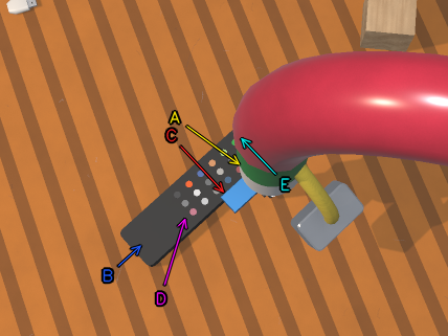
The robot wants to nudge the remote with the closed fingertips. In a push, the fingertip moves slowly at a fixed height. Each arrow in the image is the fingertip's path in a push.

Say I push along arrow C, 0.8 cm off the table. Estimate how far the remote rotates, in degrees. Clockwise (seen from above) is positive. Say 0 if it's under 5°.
27
